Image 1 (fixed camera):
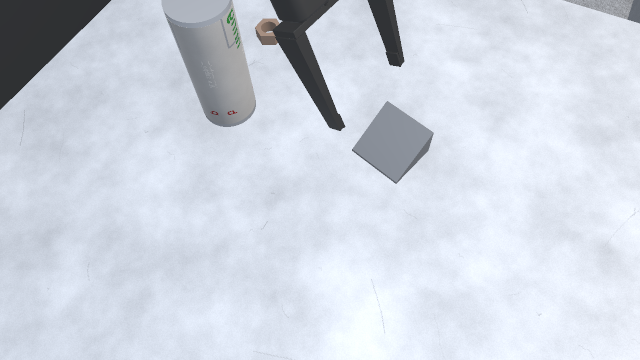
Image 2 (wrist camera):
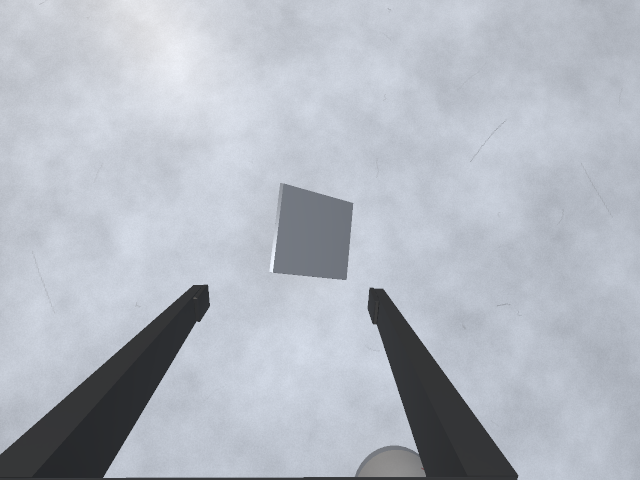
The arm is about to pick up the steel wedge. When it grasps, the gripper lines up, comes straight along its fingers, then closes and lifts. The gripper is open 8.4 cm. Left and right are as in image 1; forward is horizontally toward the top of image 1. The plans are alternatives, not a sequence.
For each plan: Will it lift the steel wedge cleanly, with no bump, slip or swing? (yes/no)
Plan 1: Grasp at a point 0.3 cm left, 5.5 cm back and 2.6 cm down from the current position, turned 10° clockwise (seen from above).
no
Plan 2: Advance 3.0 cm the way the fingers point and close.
no
